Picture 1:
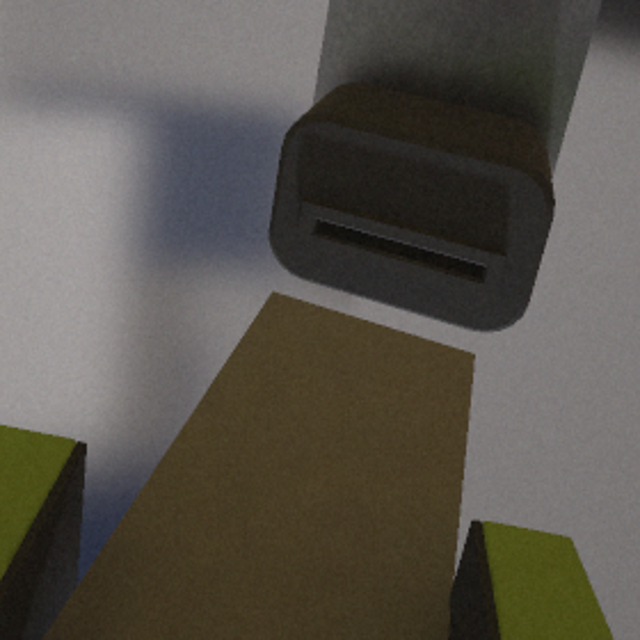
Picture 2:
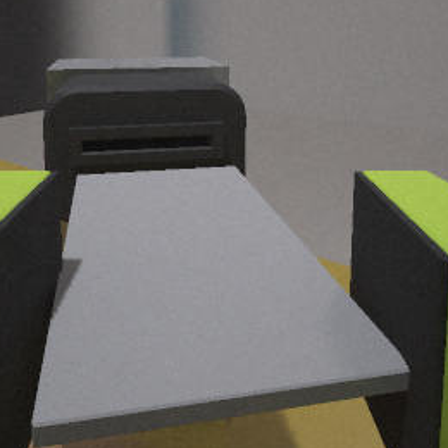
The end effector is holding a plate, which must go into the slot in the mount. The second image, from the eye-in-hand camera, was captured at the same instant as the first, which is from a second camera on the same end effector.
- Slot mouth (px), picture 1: (396, 249)
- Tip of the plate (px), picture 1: (369, 326)
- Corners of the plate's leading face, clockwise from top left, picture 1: (273, 290), (475, 353), (472, 365), (271, 301)
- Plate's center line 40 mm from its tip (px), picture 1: (278, 575)
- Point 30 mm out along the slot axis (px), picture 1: (360, 347)
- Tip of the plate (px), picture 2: (158, 175)
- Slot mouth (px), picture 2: (148, 144)
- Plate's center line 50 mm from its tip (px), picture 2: (210, 327)
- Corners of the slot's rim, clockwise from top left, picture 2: (82, 141), (211, 136), (211, 146), (82, 152)
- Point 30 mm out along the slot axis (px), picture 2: (162, 183)
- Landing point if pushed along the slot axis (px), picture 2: (148, 144)
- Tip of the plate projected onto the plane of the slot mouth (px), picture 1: (397, 249)
